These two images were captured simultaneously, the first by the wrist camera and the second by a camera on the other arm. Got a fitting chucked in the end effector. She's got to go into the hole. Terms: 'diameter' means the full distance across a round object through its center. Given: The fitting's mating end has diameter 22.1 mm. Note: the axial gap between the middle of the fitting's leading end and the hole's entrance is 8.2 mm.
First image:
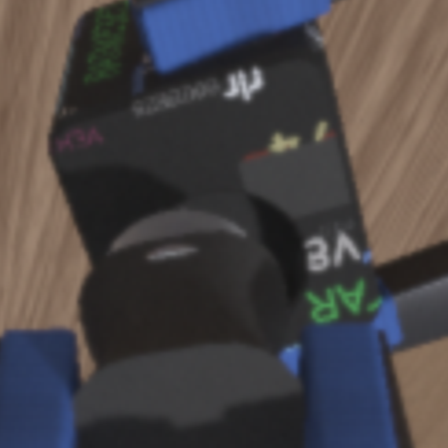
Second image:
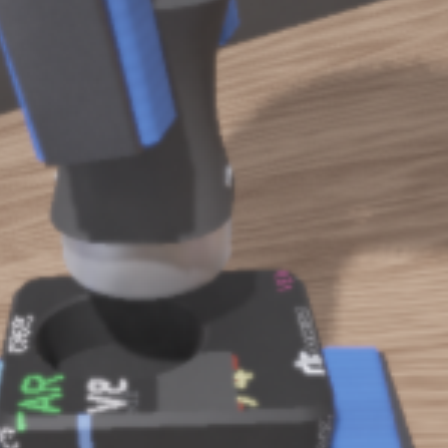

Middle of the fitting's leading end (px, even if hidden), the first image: [183, 283]
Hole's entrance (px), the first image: [223, 270]
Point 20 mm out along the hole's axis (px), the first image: [226, 347]
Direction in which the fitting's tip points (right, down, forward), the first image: [-0.01, -0.62, 0.78]
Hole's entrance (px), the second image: [119, 331]
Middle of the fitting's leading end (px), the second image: [147, 258]
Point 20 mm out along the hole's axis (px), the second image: [110, 188]
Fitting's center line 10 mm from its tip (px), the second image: [143, 186]
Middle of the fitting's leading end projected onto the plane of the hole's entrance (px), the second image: [149, 313]
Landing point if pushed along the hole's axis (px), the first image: [183, 253]
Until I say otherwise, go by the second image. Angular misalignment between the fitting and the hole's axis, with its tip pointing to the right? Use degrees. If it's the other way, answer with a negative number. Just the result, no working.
1
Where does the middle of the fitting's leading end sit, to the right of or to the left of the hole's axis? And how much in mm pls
4.2 mm right
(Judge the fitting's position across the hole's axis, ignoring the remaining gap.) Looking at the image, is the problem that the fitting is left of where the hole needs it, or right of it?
It's right of it.
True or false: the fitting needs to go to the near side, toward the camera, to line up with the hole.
True
